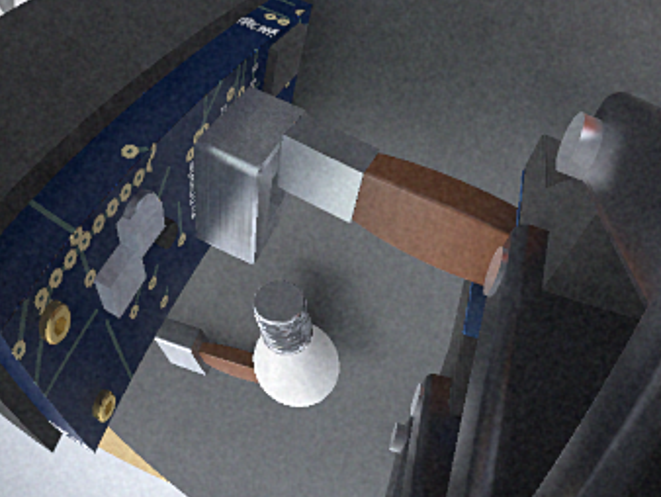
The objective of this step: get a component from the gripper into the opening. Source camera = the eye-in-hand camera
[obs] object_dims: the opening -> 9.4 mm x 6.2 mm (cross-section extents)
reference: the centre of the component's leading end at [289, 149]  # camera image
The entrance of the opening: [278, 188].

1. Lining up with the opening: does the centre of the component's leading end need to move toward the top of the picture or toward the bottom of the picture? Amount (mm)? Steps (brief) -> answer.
Tip at [289, 149], opening at [278, 188]
Gap along the axis ≈ 0.5 mm
Pushed straight in, it lands at [286, 148]
Its miss has a component of 40.4 px toward the top of the picture
Scale that way ≈ 7.18 px/mm
Offset = 40.4 / 7.18 = 5.6 mm
Answer: Down, 5.6 mm

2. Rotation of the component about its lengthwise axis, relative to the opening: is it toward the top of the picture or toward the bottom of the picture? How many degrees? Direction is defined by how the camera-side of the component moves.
Up, 1 deg

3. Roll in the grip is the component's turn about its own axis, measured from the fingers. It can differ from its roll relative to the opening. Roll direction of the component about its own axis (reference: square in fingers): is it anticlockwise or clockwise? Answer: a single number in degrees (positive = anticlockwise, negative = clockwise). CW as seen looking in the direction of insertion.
-1

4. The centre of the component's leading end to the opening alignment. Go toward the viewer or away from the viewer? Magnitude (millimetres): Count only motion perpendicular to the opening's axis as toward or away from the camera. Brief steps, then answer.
Tip at [289, 149], opening at [278, 188]
Gap along the axis ≈ 0.5 mm
Pushed straight in, it lands at [286, 148]
Its miss has a component of 7.5 px toward the viewer
Scale that way ≈ 1.73 px/mm
Offset = 7.5 / 1.73 = 4.3 mm
Answer: Away, 4.3 mm
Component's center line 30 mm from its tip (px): [490, 243]
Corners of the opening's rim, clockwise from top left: [291, 152], [284, 197], [267, 224], [272, 178]
